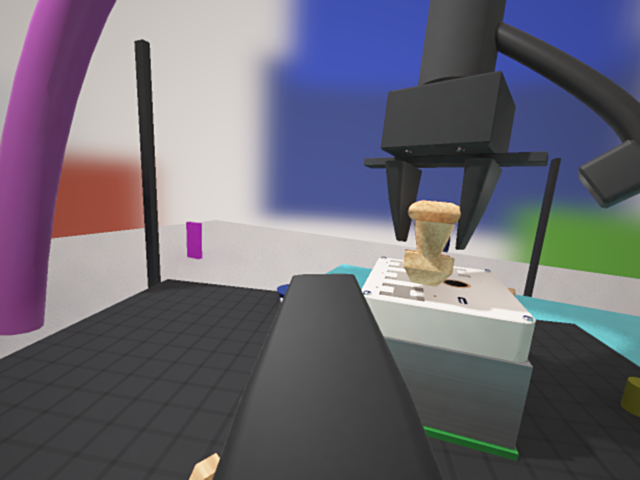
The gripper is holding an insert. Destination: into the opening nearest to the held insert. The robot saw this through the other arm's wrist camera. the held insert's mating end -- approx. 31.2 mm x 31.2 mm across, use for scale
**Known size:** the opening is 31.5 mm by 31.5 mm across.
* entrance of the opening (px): [401, 291]
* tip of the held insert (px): [423, 282]
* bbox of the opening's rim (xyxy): [378, 282, 424, 301]
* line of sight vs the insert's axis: 82 deg
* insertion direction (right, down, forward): [-0.06, 0.98, 0.21]
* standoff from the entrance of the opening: 9.9 mm
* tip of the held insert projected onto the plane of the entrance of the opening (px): [421, 296]
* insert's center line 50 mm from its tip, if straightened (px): [432, 213]

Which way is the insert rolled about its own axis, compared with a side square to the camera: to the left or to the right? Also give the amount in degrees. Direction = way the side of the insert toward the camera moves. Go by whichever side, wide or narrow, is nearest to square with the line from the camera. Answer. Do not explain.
right, 5 deg

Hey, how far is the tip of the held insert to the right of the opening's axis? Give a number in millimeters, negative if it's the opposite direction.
14.0

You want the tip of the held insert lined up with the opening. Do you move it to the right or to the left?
left

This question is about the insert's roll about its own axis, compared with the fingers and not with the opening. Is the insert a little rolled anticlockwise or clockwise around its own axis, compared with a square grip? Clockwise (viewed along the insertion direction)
anticlockwise

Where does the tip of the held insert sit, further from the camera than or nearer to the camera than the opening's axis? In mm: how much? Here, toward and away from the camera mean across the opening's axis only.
Hard to tell from this view: somewhere between 5.0 mm nearer and 5.0 mm further. A closer look or another angle would help.

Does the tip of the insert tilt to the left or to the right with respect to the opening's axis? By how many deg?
left, 1 deg

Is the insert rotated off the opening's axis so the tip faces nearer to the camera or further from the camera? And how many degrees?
nearer, 8 deg

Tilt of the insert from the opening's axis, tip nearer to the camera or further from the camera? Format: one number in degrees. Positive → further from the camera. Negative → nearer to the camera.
-8

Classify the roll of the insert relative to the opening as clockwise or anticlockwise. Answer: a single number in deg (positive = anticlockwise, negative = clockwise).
1
